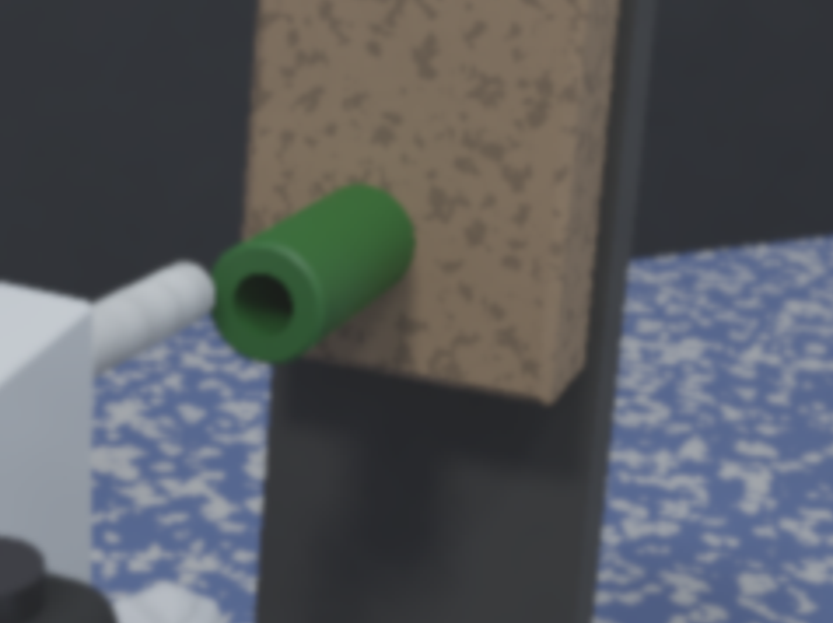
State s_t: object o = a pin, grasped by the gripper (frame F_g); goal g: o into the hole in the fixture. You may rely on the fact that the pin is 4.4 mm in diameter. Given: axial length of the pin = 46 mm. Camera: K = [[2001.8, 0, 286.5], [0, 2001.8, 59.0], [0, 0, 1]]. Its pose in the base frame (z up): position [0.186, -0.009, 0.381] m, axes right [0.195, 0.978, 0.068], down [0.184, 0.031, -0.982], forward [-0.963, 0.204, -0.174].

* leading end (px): x=188, y=292
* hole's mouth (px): x=263, y=304
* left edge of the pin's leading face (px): x=160, y=289
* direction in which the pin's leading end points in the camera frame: [0.35, -0.09, 0.93]
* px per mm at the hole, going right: 12.7
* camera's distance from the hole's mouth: 14.8 cm
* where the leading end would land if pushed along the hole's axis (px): x=196, y=287
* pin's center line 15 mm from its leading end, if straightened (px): x=94, y=347
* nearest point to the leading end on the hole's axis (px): x=255, y=310
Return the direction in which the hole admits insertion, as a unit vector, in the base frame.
[-0.84, 0.54, 0.00]
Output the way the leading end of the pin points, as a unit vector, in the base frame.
[-0.85, 0.53, -0.05]
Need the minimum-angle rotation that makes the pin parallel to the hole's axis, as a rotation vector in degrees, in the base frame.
[1, 2, -1]
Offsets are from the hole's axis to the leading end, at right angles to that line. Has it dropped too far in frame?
No
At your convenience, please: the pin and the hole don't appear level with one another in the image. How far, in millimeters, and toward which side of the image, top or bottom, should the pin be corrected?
Toward the bottom, 0.8 mm
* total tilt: 3°
